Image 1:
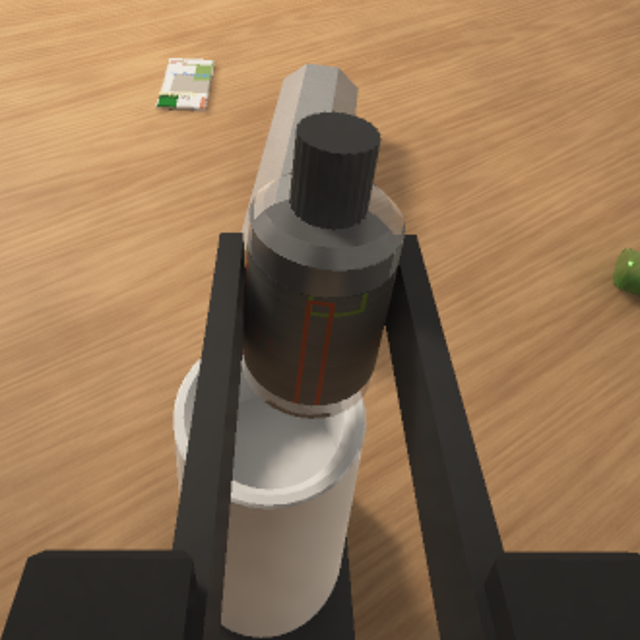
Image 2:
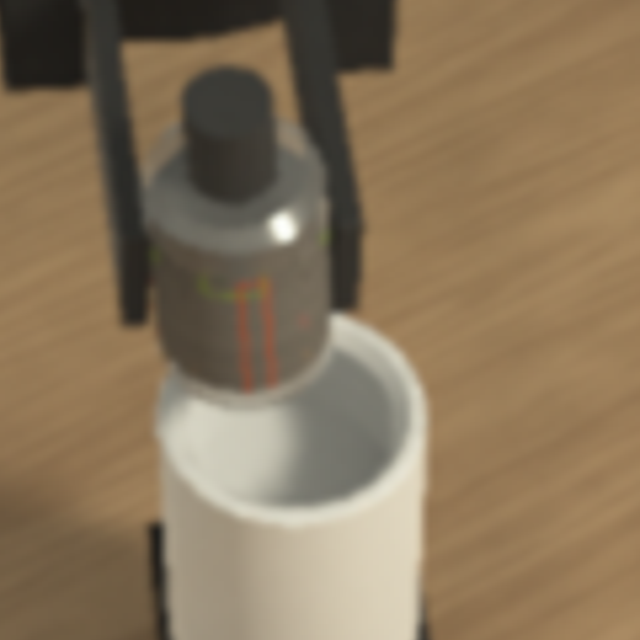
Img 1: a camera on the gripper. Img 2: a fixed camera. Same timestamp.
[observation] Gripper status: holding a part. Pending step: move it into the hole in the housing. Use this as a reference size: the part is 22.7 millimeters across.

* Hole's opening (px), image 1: (270, 406)
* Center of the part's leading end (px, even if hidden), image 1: (306, 365)
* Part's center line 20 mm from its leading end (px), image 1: (318, 280)
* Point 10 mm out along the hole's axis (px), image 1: (272, 370)
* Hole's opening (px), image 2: (291, 412)
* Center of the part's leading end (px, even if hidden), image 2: (245, 347)
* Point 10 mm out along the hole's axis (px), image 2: (291, 365)
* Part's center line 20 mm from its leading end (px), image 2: (238, 247)
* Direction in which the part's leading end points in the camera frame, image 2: [-0.03, 0.44, 0.90]
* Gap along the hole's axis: 13 mm
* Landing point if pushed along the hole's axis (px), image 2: (247, 410)
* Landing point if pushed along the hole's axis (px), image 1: (301, 412)

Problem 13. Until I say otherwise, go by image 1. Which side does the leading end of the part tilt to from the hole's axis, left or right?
Left

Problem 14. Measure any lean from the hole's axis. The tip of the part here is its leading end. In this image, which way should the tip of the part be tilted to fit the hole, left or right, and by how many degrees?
Right, 2 degrees

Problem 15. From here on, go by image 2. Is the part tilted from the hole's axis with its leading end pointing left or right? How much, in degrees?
2° right

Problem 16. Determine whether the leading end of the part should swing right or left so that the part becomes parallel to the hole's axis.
Left
